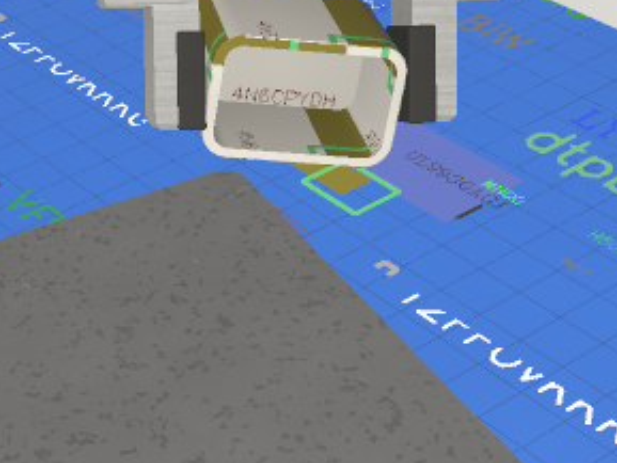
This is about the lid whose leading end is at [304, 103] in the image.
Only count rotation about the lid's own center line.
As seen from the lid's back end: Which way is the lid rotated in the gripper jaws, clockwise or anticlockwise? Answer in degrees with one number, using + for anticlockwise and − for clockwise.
6

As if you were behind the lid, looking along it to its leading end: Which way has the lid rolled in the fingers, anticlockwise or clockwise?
Anticlockwise

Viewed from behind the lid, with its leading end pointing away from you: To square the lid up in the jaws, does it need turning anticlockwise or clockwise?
Clockwise

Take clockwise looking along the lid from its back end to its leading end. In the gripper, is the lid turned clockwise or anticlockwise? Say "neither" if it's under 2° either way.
Anticlockwise
